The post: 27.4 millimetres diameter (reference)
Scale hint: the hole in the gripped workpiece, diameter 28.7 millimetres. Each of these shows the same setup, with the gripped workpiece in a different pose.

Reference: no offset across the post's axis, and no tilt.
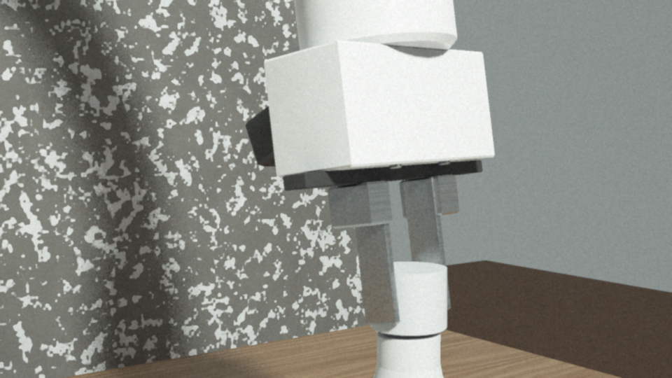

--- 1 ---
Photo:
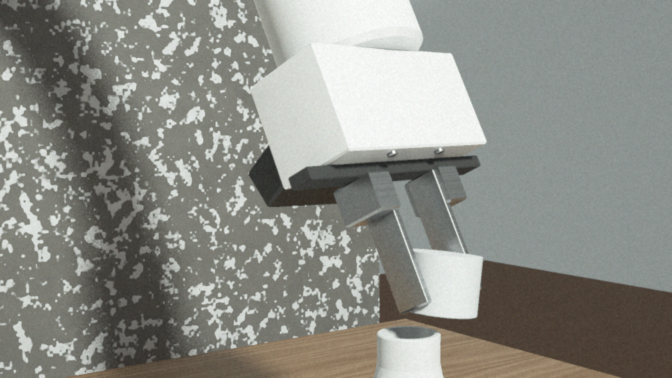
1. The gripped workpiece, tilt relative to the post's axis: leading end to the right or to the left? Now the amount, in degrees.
6° left
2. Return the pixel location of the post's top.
(408, 332)
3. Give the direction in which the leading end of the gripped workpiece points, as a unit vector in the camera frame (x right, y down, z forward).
[-0.10, 0.99, 0.00]
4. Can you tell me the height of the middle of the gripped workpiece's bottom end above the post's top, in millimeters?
8.1

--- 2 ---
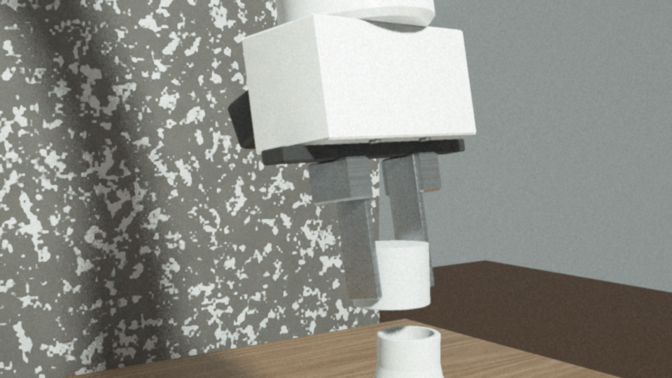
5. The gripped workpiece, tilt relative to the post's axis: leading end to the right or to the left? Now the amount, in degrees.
1° right
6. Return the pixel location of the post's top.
(408, 332)
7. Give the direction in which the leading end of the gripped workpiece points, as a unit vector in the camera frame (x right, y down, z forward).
[0.03, 1.00, 0.04]
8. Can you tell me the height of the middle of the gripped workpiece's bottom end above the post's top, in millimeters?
12.7
